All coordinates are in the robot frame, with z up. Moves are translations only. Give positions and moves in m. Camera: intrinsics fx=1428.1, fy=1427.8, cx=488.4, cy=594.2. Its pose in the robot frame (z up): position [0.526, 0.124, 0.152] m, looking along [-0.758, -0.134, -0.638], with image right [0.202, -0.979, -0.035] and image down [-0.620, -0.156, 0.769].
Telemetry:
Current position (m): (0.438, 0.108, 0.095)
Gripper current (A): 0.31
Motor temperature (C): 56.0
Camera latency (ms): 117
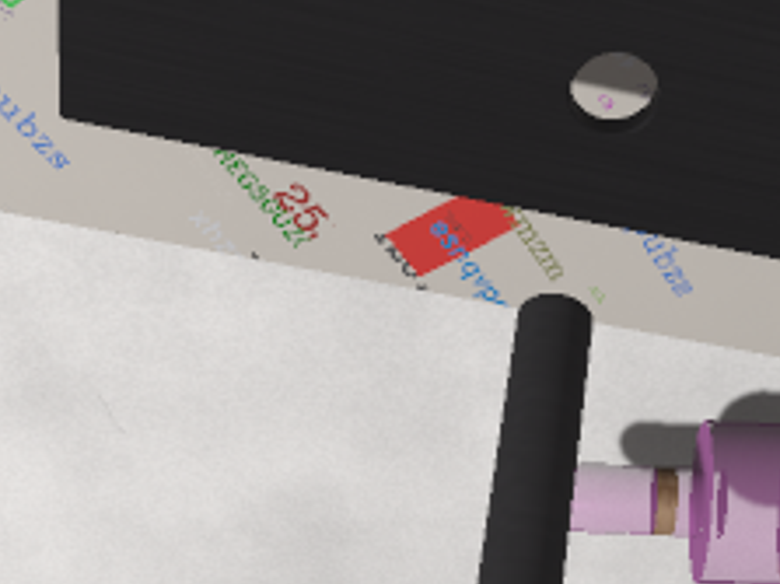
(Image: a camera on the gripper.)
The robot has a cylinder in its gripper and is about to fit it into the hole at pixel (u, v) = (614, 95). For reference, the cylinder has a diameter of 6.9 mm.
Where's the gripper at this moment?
(0.438, 0.108, 0.095)
